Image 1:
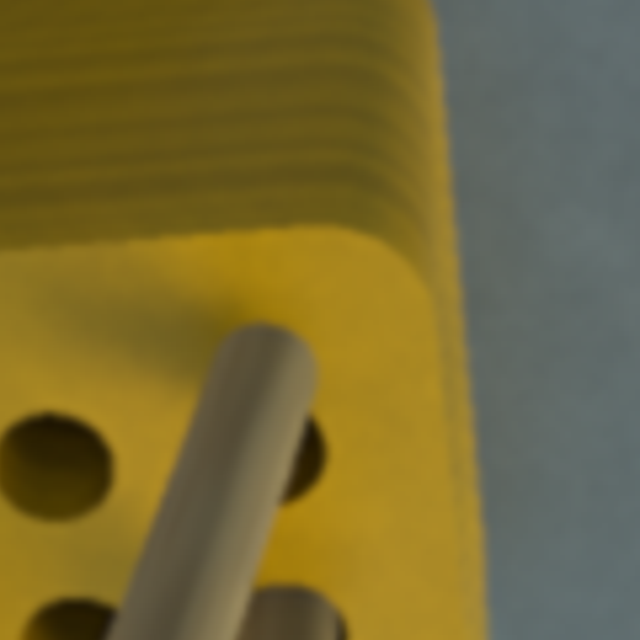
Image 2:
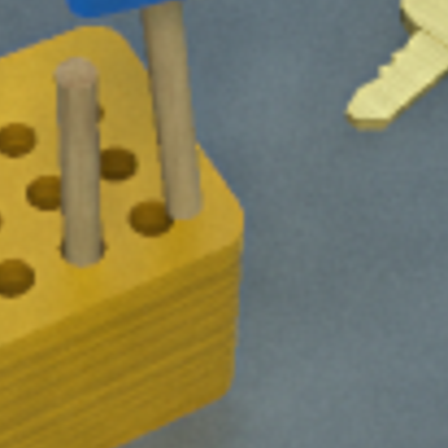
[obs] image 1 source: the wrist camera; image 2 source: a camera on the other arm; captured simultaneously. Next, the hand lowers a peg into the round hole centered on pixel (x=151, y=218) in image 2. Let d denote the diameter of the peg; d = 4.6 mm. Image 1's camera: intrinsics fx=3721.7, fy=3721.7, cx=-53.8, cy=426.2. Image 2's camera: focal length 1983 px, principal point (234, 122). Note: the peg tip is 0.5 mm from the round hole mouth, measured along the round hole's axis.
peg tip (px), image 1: (266, 370)
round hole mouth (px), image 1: (264, 452)
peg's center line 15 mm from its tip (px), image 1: (201, 553)
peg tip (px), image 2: (183, 206)
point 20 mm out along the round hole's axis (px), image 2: (152, 111)
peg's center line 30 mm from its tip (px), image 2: (162, 21)
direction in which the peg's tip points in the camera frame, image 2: [0.06, 0.71, 0.70]
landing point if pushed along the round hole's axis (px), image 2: (183, 208)
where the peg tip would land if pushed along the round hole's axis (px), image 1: (266, 365)
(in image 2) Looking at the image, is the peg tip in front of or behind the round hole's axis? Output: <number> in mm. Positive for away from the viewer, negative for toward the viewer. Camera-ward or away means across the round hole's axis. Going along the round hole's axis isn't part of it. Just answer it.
2
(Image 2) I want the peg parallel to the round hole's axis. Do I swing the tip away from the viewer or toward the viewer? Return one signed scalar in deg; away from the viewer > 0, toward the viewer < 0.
6
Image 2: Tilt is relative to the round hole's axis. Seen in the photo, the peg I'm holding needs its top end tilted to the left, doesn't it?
No
